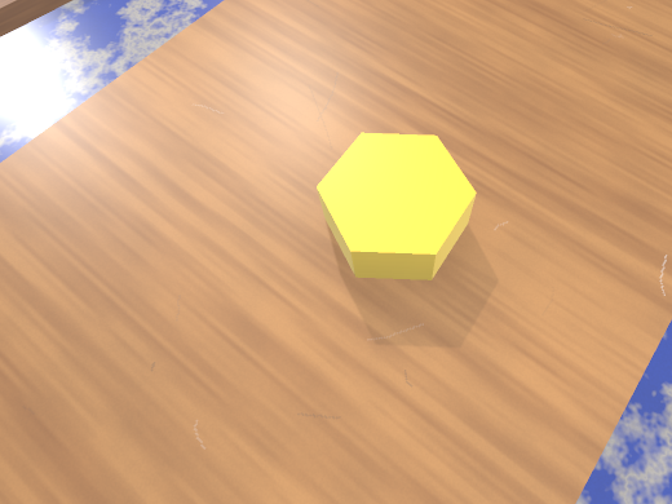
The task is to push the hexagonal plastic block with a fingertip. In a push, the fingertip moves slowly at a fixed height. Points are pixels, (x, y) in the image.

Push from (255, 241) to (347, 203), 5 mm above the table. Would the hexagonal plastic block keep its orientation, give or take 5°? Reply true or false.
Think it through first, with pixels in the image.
In the image, it goes mostly right.
The center of mass is at (396, 206). Projected to the push's height, it's at (396, 215).
The push's line passes above the center of mass.
Pushing right, above the center of mass, turns it clockwise.
Answer: false
